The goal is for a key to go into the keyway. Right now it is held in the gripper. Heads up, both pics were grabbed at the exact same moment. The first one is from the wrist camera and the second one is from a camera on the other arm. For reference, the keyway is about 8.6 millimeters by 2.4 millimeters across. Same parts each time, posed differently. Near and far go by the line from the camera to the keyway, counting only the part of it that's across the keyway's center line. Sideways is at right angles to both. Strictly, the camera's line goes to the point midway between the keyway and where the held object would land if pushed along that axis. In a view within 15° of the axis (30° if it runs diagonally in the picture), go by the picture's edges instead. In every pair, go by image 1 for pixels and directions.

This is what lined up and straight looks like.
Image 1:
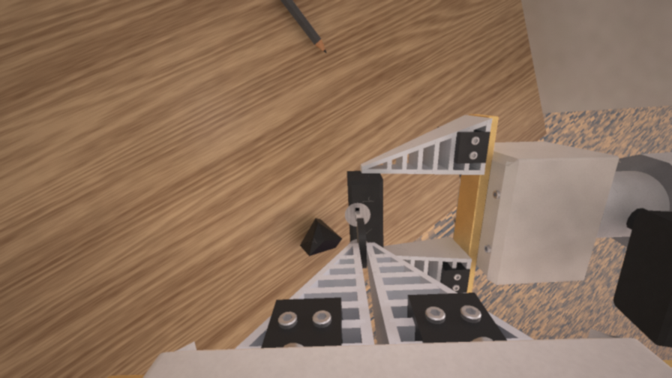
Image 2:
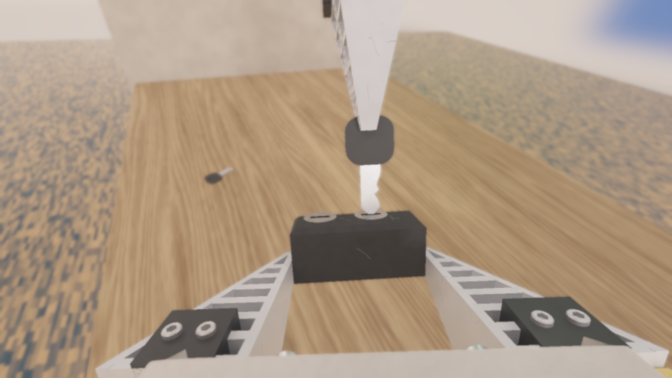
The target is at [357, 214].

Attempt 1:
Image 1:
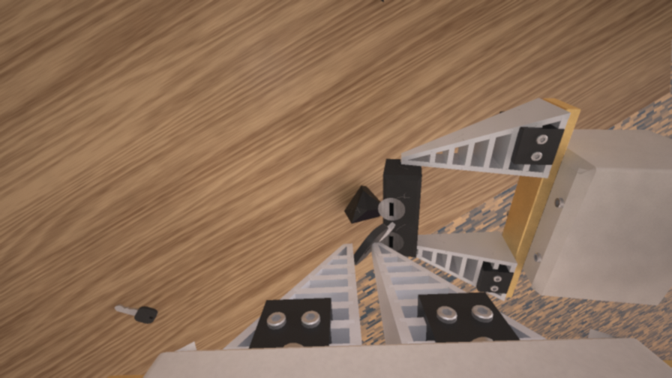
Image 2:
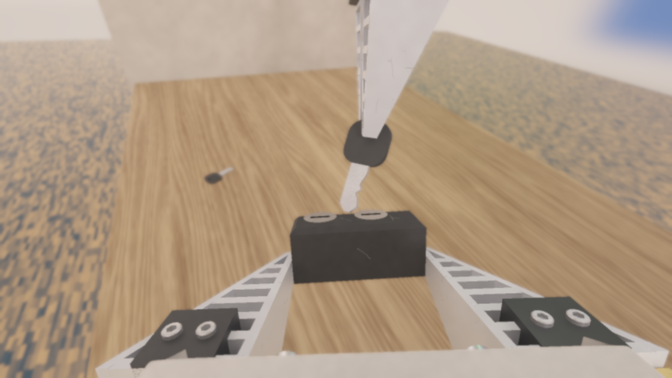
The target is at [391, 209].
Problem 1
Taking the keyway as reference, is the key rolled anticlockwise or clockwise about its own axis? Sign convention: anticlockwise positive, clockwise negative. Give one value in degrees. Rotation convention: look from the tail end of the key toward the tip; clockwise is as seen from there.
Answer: -30
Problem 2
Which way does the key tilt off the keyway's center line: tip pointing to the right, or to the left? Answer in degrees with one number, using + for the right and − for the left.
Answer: 17
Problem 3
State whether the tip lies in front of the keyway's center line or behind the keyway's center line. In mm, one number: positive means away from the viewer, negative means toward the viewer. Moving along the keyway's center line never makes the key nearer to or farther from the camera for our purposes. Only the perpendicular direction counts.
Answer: 10.3
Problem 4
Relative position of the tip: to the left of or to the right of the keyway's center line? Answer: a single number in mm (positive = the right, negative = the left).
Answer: 1.2

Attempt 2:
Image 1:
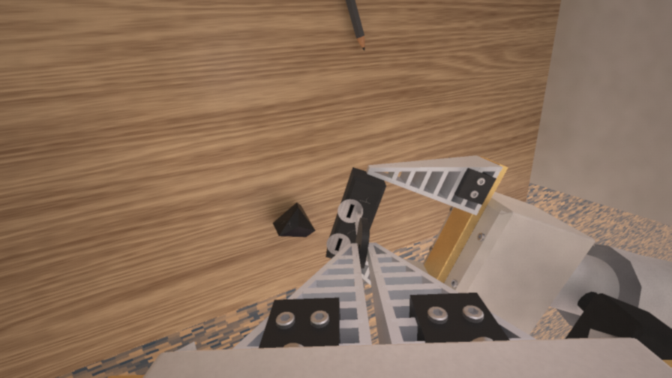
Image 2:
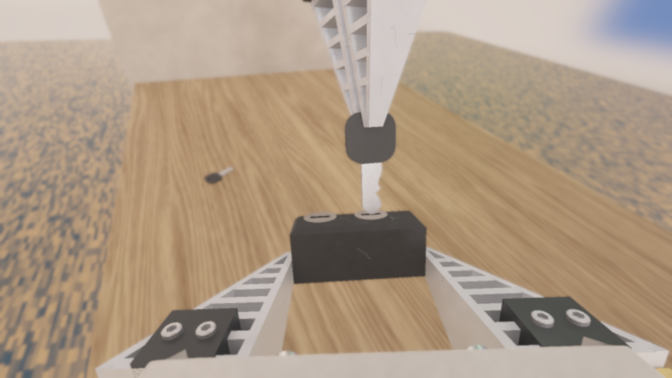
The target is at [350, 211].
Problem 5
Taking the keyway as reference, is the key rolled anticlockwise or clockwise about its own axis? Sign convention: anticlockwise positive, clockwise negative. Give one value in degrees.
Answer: 10
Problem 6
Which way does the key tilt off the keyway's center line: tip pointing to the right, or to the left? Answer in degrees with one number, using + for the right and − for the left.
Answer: -1
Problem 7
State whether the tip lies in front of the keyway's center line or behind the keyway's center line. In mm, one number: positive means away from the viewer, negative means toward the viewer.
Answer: 1.9
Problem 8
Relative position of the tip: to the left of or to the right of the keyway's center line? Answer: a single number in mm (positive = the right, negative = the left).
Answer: 4.1

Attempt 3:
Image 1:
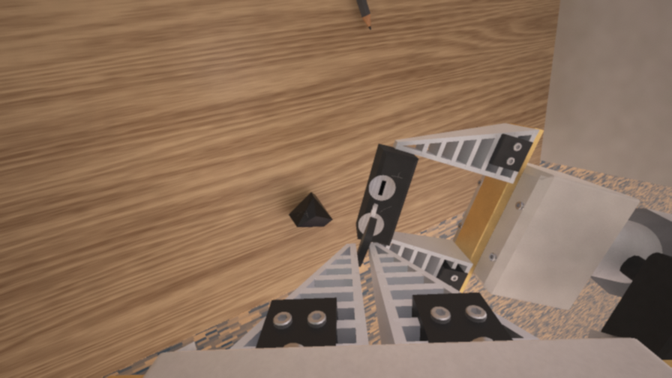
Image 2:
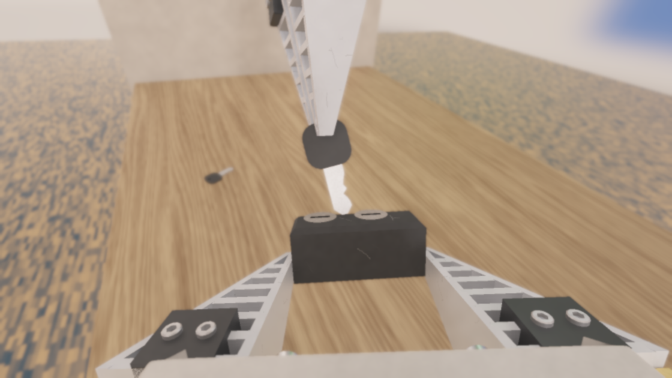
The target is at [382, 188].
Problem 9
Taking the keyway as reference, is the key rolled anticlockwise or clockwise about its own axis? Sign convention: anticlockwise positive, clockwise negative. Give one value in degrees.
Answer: -3
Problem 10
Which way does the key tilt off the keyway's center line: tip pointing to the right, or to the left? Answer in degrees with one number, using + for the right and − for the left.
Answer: 16
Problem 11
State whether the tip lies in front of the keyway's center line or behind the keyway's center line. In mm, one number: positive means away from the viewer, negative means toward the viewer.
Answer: 8.7
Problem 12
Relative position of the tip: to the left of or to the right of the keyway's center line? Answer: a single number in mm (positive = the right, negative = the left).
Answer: -7.1

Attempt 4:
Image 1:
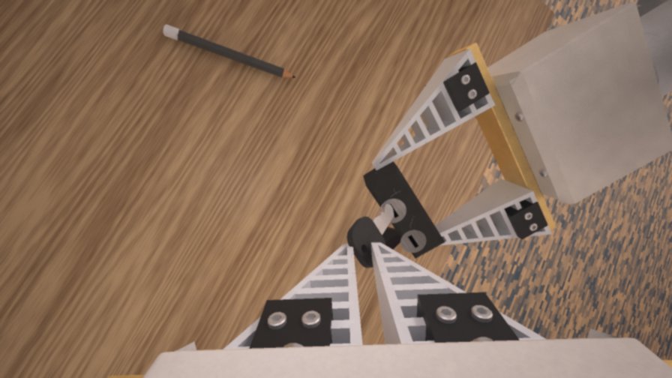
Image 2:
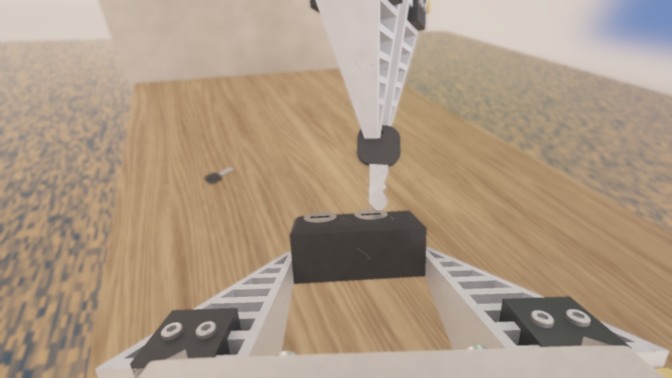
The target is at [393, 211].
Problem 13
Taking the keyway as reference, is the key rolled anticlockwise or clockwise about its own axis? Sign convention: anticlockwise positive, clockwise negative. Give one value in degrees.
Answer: 0
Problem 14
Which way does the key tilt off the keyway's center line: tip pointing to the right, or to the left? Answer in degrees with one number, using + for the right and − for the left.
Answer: 30
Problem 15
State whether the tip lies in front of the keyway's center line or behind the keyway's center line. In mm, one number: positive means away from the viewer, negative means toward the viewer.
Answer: -3.3
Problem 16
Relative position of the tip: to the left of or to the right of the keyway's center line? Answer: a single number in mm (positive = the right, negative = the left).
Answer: -0.6

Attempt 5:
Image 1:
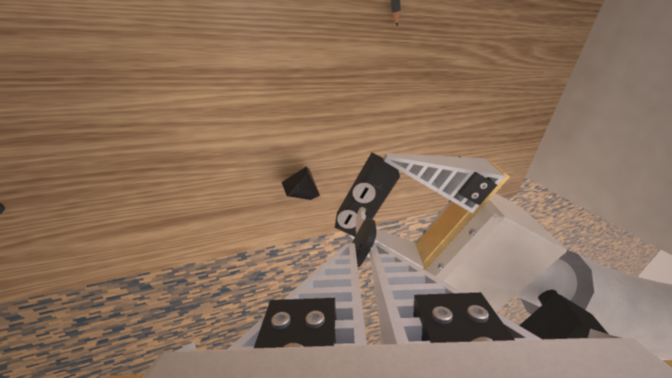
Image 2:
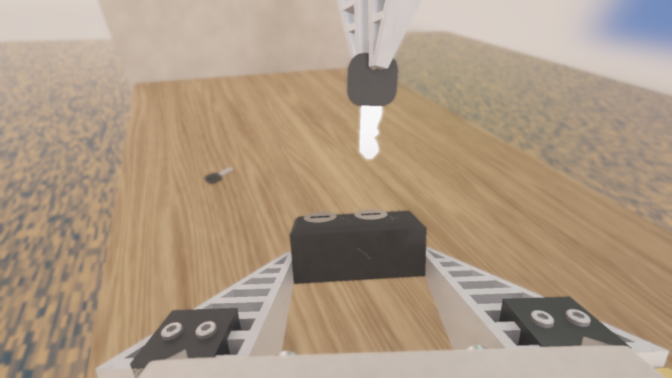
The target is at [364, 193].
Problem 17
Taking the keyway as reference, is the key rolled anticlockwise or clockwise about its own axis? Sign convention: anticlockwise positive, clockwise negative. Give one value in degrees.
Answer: 2
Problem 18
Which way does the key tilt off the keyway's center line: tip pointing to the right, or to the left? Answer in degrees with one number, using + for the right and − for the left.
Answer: -2
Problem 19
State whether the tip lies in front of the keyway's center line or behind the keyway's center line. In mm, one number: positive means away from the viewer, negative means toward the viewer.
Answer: -1.1
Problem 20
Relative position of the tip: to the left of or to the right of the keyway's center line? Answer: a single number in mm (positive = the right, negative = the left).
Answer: -2.1
